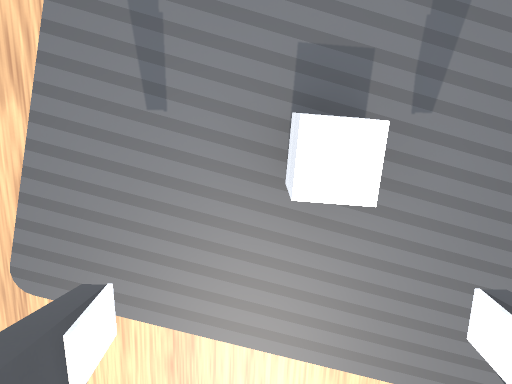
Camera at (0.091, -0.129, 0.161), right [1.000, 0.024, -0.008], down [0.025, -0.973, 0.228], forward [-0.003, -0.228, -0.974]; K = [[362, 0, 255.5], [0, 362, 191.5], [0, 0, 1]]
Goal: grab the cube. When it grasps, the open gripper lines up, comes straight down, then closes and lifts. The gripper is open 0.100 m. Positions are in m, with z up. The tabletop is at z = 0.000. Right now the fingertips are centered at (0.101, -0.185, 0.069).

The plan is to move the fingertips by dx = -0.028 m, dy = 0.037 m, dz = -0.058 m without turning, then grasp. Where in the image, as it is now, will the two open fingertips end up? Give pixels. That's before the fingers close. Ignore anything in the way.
(96, 150) and (336, 153)

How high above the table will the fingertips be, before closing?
0.011 m

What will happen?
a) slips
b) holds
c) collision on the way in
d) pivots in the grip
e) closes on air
c

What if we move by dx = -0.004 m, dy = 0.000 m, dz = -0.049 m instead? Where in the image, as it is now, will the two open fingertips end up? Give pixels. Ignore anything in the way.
(151, 244) and (393, 247)

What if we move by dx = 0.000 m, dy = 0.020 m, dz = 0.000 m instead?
(110, 243) and (481, 248)

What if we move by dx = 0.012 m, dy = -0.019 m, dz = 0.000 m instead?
(161, 366) and (502, 371)
